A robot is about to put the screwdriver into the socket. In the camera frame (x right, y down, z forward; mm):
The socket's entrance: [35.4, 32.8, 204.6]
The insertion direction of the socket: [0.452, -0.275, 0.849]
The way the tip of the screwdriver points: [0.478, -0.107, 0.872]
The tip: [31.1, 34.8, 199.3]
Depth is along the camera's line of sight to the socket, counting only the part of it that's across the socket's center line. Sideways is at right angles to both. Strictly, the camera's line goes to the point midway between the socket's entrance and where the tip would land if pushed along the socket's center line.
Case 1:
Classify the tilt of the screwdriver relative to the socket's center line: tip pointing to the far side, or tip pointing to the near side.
far side
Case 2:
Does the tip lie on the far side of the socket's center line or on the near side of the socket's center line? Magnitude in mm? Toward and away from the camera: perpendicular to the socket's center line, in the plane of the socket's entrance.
0.8 mm to the far side
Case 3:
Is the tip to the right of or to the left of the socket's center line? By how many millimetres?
1.0 mm left
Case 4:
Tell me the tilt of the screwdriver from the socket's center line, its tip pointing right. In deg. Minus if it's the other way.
6
